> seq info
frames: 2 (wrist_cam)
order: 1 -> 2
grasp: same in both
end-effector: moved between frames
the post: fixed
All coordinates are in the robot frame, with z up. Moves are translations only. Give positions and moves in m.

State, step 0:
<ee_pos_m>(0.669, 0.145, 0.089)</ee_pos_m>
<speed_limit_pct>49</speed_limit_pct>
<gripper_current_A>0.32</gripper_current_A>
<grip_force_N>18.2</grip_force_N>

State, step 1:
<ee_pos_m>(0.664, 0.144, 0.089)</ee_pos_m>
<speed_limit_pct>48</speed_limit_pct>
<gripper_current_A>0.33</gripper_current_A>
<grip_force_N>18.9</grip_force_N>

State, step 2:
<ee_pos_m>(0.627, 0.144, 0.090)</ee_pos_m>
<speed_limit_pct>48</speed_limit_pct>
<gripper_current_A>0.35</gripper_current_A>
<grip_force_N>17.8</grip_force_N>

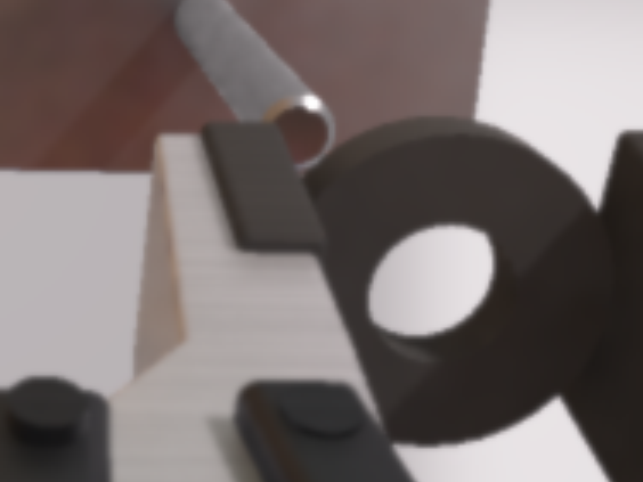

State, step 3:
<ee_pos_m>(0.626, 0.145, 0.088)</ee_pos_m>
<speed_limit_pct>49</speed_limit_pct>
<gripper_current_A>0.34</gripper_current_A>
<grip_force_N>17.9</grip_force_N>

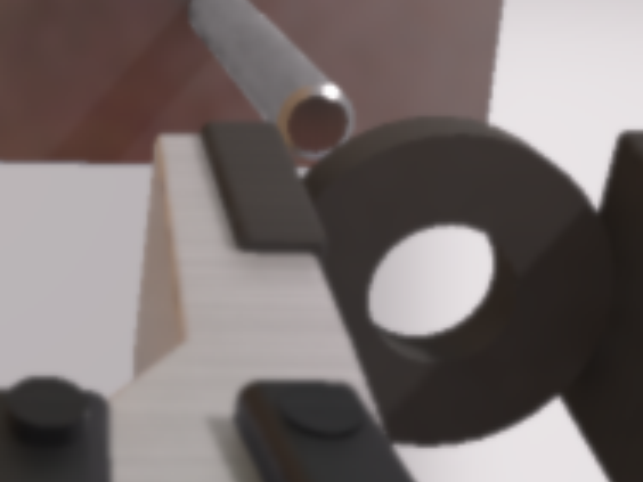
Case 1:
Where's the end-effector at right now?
(0.626, 0.145, 0.088)
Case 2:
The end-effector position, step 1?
(0.664, 0.144, 0.089)
